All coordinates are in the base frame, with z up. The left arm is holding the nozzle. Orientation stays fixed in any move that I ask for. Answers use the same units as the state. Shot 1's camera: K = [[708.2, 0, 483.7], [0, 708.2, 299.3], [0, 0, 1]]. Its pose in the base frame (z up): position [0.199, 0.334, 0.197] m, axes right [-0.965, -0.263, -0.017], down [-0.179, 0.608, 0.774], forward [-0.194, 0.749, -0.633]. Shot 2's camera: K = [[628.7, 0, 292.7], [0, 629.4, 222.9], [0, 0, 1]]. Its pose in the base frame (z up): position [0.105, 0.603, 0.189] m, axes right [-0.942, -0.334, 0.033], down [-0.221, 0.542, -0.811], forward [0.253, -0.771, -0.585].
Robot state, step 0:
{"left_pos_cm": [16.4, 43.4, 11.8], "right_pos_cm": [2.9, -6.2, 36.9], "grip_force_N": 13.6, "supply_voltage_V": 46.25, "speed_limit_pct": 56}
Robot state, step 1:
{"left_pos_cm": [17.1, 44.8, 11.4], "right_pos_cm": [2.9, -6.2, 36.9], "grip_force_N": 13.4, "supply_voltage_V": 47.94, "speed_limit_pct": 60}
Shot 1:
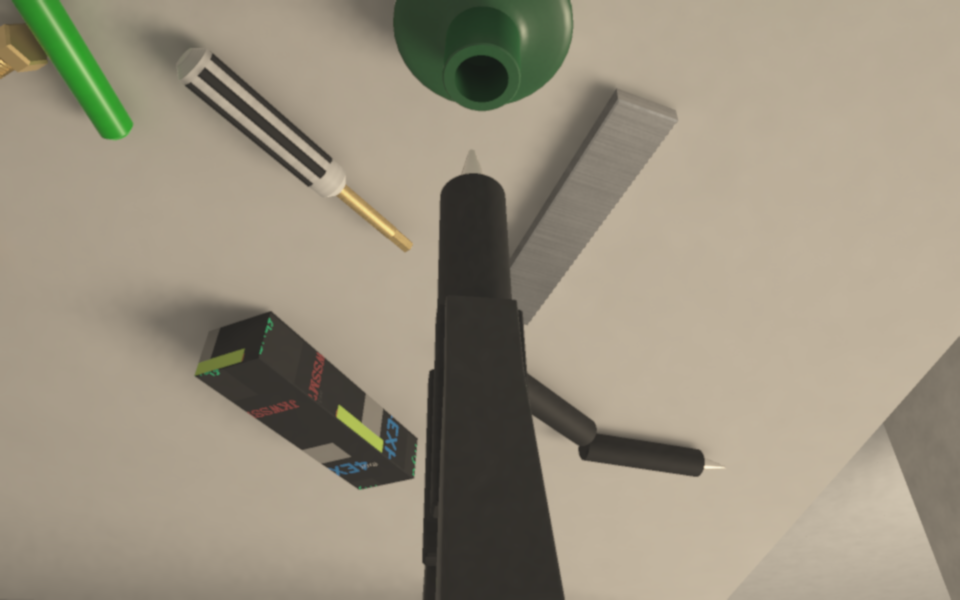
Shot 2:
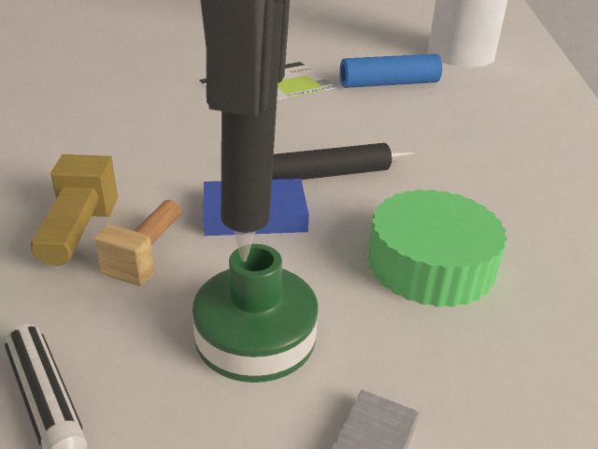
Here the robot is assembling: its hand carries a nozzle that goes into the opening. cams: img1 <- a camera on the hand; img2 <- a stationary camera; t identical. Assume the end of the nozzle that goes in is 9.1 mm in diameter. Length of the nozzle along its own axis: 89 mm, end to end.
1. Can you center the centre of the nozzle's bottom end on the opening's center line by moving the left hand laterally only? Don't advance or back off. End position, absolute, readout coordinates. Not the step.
[17.3, 43.4, 11.4]
